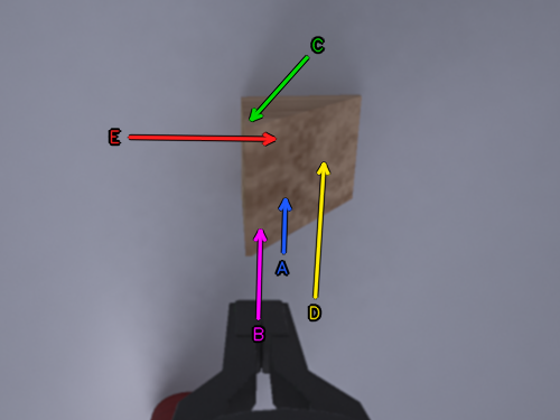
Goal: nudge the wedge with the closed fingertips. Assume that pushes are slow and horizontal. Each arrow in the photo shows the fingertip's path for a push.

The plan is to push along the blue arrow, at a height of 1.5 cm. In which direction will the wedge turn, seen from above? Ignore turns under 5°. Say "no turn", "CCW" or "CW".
no turn

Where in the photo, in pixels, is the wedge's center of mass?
(286, 161)

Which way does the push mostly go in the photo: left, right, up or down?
up

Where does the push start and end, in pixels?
From (283, 252) to (285, 200)
